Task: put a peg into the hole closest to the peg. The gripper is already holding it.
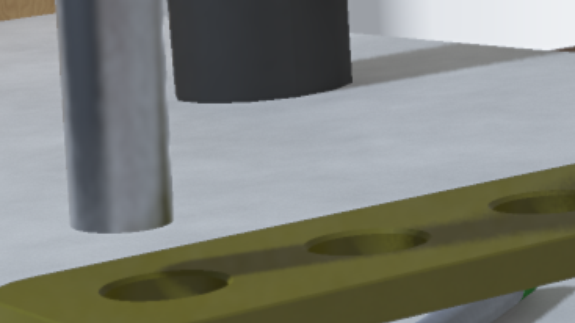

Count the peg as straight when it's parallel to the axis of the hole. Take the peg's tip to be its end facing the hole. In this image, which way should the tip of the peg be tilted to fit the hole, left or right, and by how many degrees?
Right, 2 degrees
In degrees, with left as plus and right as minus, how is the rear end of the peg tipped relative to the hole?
-2°
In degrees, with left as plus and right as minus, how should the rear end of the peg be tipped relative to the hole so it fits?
+2°
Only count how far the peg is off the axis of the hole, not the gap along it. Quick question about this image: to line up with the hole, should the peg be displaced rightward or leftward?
It should be displaced rightward.
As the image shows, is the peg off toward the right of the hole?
No
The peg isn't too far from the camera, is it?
Yes, it is.
